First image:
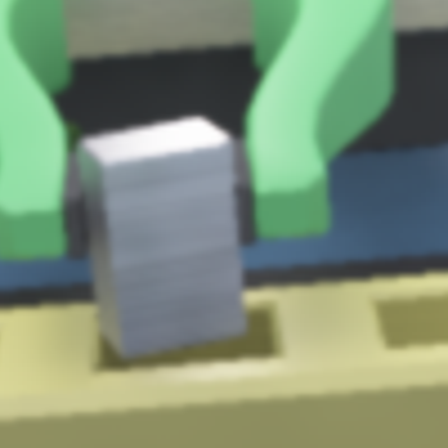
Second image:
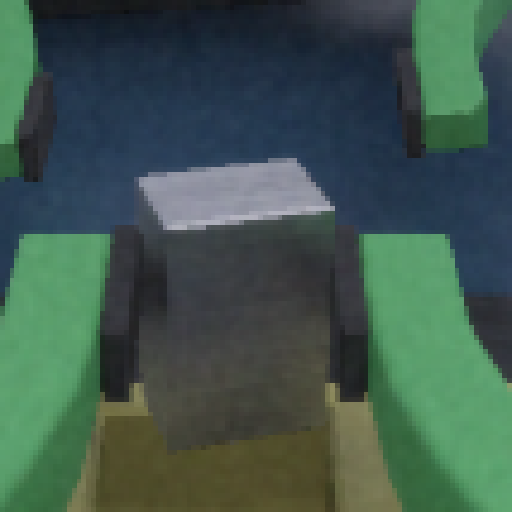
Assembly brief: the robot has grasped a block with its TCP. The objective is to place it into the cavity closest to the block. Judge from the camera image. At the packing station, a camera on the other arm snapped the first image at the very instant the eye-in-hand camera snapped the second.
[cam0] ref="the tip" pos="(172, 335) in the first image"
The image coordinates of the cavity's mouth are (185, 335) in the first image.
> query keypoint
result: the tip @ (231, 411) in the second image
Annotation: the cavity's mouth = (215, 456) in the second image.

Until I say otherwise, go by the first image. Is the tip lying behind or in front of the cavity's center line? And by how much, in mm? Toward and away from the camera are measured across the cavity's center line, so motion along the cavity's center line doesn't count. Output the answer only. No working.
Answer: 4.3 mm in front

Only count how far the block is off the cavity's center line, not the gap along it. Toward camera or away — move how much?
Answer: 4.3 mm away from the camera.

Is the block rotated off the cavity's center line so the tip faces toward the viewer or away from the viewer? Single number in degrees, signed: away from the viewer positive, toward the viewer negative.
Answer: -3

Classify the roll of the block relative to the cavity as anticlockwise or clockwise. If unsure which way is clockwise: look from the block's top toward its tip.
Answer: anticlockwise

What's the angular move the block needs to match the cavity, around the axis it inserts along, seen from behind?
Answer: 17 degrees clockwise

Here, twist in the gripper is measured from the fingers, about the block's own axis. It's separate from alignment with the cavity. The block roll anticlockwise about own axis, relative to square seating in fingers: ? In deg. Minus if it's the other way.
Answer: 17
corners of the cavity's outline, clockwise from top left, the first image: (99, 316), (270, 302), (278, 355), (95, 370)
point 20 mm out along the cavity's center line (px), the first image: (171, 165)
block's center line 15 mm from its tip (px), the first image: (159, 204)
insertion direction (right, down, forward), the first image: [0.08, 0.85, 0.52]
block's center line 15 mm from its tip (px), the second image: (233, 263)
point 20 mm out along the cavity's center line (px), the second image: (214, 249)
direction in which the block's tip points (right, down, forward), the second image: [-0.01, 0.88, 0.48]
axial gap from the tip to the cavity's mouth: 2.0 mm
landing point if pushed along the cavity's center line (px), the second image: (231, 430)
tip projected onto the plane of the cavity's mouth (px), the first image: (173, 351)

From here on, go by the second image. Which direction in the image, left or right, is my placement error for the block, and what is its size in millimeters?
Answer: Right, 1.5 mm

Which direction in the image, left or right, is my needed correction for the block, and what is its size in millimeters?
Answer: Left, 1.5 mm

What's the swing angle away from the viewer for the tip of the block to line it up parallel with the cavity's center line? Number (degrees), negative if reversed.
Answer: -3
